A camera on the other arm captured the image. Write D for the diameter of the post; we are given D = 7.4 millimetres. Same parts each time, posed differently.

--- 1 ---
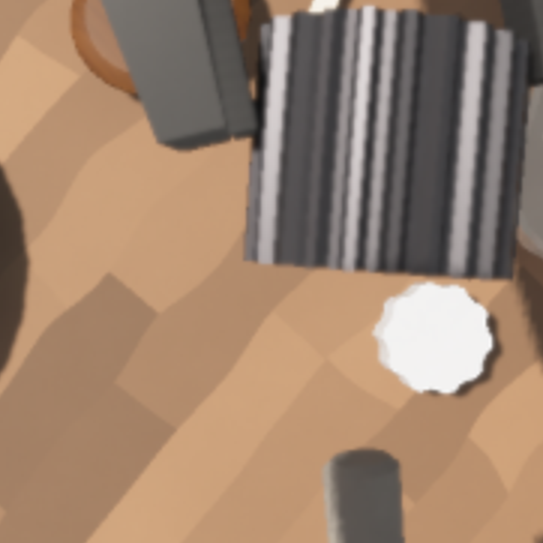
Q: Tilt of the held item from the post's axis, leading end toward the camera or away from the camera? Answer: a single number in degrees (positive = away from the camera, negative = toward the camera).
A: -3
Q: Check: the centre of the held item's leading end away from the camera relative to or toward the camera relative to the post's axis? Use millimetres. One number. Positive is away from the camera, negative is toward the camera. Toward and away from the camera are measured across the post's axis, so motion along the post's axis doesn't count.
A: -2.6
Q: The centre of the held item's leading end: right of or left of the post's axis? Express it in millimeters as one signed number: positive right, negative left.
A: 2.7

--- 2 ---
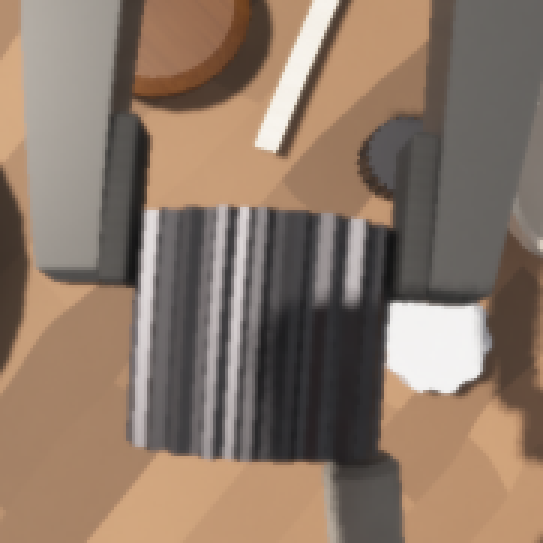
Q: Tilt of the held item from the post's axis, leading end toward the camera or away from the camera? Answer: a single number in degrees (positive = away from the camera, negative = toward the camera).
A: -9
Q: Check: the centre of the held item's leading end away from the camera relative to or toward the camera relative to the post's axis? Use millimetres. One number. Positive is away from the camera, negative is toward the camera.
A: -1.3
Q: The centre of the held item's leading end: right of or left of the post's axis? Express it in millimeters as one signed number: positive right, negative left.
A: -9.8

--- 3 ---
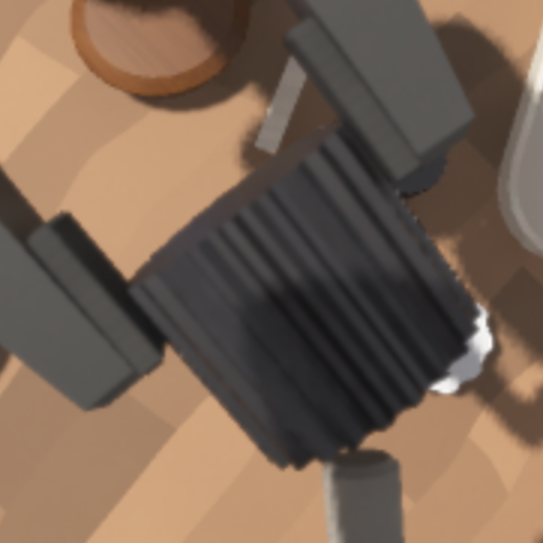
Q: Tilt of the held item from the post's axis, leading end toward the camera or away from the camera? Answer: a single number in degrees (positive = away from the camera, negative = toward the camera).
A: 10
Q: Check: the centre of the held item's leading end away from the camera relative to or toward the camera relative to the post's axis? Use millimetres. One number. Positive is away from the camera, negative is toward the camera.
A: -2.2
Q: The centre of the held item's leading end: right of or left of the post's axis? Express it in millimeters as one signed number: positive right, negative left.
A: 1.4

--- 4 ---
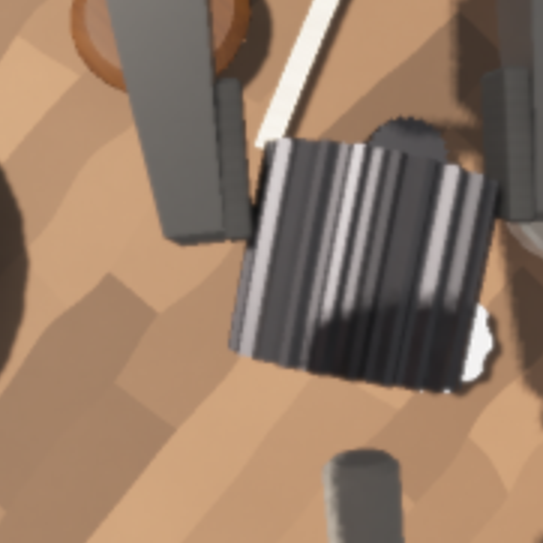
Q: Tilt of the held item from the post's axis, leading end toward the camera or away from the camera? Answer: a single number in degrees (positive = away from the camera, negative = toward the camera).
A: -5
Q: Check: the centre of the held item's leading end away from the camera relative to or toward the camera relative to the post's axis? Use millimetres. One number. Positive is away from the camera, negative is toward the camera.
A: 5.9
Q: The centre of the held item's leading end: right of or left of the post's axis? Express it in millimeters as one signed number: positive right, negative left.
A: -0.9
